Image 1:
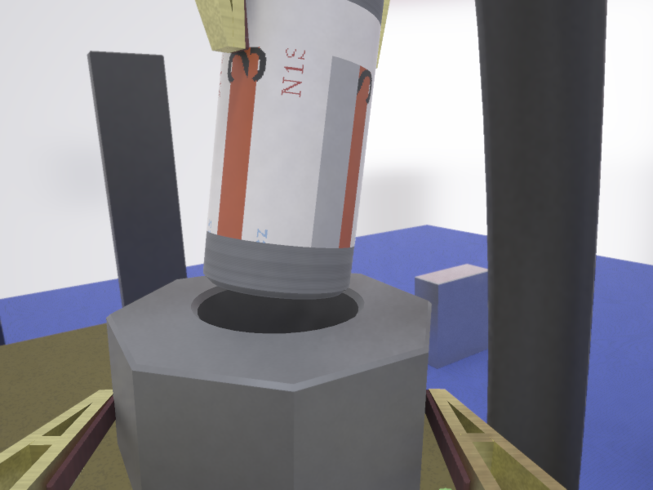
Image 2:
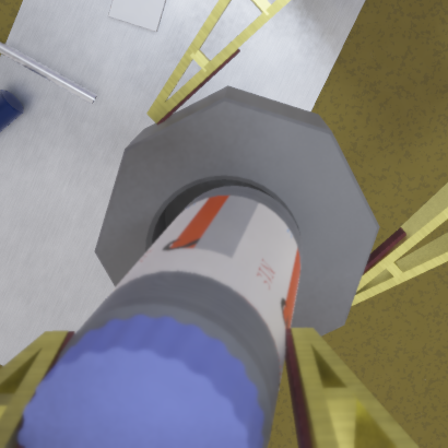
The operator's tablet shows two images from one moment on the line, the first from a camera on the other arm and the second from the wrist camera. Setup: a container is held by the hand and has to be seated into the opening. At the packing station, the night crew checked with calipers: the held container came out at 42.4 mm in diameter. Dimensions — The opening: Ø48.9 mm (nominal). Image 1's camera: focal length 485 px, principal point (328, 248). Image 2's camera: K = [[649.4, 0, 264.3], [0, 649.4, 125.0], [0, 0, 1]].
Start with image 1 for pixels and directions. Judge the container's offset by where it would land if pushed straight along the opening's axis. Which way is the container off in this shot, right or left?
It's off to the left.
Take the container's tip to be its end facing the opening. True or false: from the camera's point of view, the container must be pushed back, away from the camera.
True
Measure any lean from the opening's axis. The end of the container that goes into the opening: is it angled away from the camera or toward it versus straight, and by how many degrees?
Toward the camera, 6°
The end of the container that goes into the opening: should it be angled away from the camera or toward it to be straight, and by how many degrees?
Away from the camera, 6°
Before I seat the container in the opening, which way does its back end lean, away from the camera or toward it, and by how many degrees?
Away from the camera, by 6 degrees.
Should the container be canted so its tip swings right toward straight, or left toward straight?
Right
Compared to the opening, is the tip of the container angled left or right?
Left.
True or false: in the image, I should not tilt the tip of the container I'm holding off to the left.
True
